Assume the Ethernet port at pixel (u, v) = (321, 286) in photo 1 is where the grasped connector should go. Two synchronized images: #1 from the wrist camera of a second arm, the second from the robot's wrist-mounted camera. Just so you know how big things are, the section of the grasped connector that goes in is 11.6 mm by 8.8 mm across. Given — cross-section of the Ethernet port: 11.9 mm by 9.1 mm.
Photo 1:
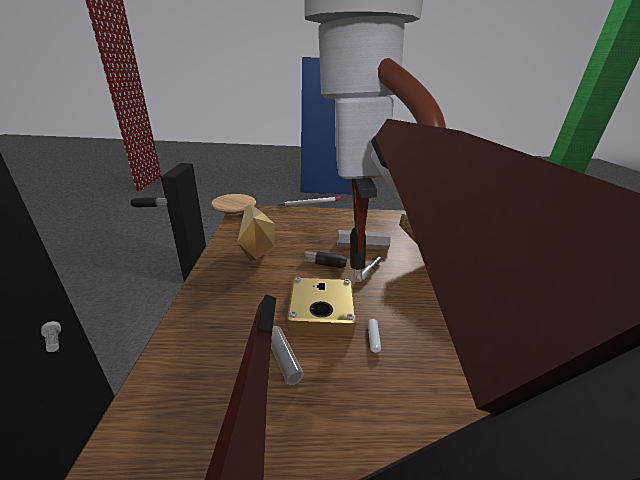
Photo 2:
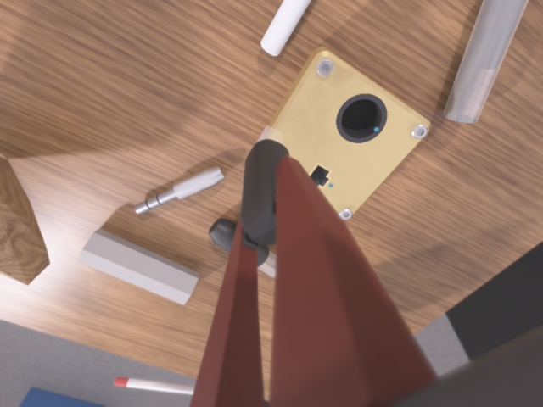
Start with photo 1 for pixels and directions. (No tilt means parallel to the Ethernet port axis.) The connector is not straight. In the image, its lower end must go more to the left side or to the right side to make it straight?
left
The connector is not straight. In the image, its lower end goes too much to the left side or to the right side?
right
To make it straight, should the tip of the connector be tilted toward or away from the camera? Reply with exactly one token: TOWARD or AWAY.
AWAY
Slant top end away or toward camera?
toward
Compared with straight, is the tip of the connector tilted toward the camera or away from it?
The tip is tilted 2° toward the camera.
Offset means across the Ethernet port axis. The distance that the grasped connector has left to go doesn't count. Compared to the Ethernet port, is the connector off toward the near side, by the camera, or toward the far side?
Toward the near side, 7.8 mm.
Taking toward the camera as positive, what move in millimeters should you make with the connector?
-7.8 mm
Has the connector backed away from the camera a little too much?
No
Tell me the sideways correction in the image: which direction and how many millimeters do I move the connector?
Left, 34.6 mm
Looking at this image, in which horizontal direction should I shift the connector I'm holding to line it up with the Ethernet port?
To the left.
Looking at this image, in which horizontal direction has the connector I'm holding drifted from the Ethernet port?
To the right.
